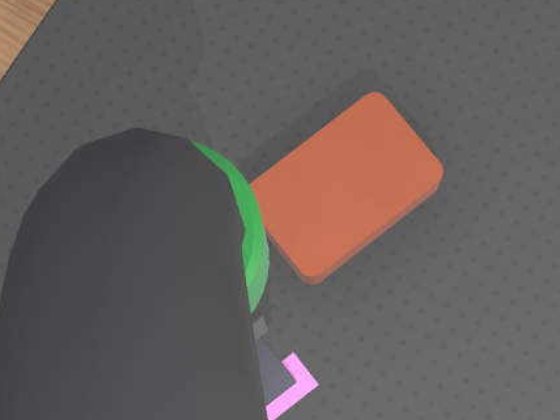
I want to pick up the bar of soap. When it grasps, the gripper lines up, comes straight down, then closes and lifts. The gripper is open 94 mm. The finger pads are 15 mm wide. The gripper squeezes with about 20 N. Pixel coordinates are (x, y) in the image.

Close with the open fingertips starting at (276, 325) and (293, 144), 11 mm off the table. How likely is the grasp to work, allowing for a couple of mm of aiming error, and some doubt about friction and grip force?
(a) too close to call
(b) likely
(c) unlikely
c
